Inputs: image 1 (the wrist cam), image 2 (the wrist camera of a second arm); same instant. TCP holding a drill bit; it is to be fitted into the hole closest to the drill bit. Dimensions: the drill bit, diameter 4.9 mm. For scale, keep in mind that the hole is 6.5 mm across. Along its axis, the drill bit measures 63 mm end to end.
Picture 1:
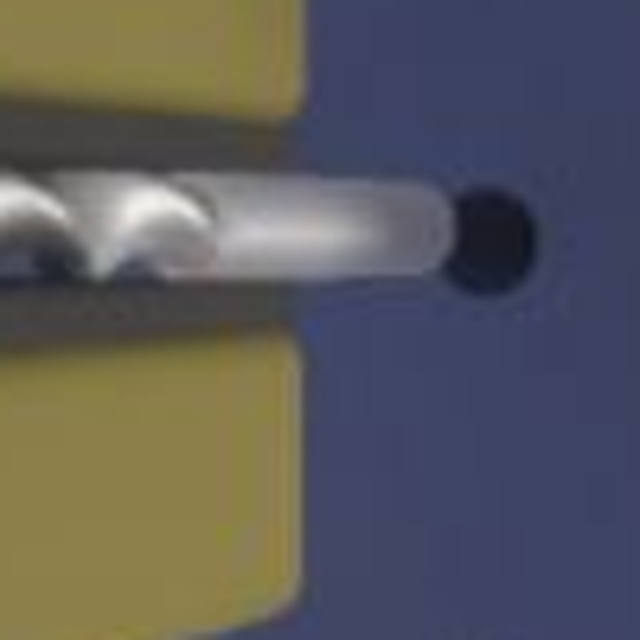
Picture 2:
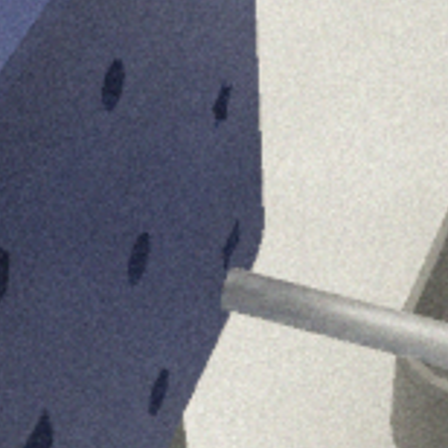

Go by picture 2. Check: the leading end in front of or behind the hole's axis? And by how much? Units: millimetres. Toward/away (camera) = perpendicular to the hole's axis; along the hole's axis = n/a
0 mm

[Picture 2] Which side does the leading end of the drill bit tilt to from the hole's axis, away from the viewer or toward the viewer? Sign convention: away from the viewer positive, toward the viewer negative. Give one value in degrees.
+0.1
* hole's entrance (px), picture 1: (485, 242)
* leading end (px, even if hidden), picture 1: (415, 228)
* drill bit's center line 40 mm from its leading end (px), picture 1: (56, 224)
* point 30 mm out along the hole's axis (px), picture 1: (268, 243)
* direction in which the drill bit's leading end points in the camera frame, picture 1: [0.40, -0.03, 0.92]
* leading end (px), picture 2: (224, 287)
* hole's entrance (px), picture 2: (138, 259)
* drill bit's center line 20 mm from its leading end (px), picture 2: (394, 331)
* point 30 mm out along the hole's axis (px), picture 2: (388, 324)
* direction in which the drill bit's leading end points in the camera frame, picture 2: [-0.95, -0.25, 0.17]
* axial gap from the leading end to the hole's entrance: 11 mm
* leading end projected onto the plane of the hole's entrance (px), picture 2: (136, 264)
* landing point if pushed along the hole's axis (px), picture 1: (484, 229)
